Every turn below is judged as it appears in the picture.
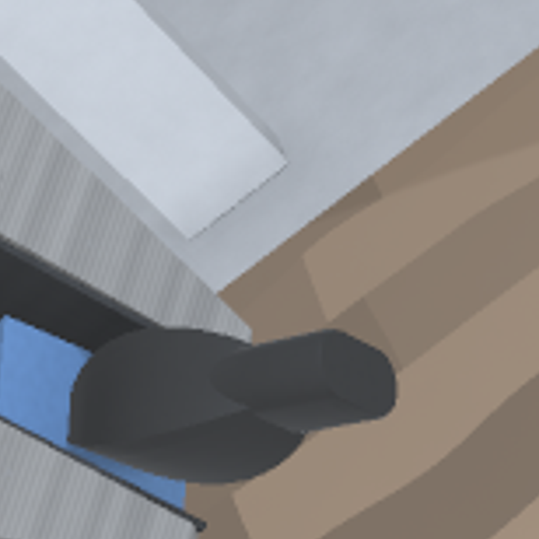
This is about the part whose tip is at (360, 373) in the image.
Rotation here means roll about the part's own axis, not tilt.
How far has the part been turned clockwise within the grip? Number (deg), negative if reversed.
-18
